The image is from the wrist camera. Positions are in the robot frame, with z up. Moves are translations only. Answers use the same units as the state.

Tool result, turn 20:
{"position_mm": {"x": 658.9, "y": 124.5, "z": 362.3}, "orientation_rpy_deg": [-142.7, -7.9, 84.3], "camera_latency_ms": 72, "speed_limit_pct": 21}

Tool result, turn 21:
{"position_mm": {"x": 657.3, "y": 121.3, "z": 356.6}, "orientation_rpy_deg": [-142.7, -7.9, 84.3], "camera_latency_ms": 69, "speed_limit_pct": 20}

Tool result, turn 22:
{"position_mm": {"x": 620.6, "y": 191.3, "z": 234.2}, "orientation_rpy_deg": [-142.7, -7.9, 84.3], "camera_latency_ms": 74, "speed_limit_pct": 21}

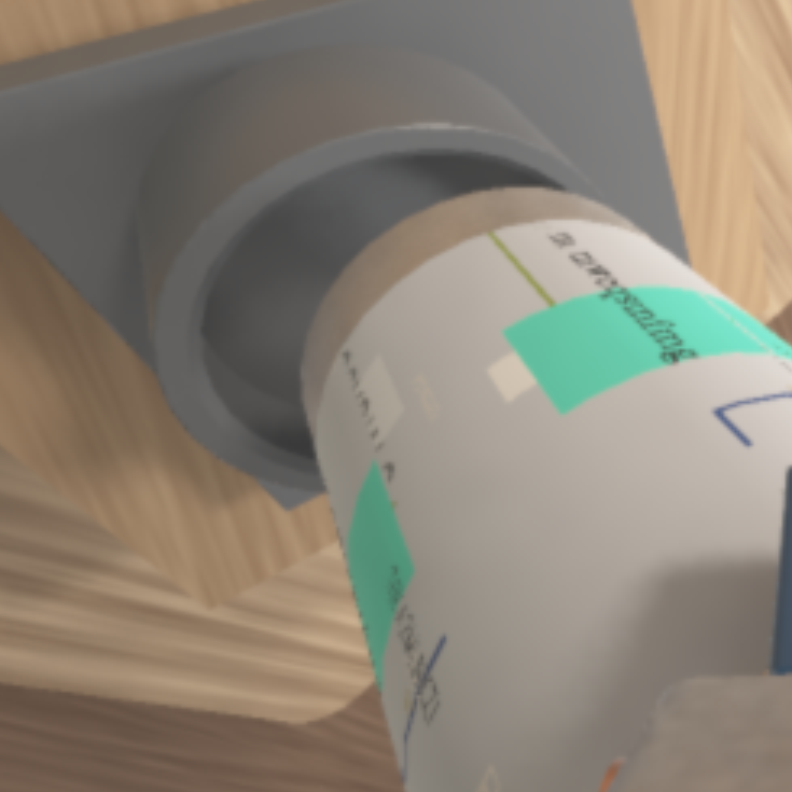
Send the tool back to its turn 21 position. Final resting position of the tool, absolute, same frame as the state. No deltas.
{"x": 657.3, "y": 121.3, "z": 356.6}
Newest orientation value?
[-142.7, -7.9, 84.3]
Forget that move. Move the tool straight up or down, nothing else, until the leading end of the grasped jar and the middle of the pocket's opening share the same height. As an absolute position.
{"x": 620.6, "y": 191.3, "z": 211.5}
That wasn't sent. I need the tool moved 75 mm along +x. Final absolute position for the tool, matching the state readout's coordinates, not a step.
{"x": 695.6, "y": 191.3, "z": 234.2}
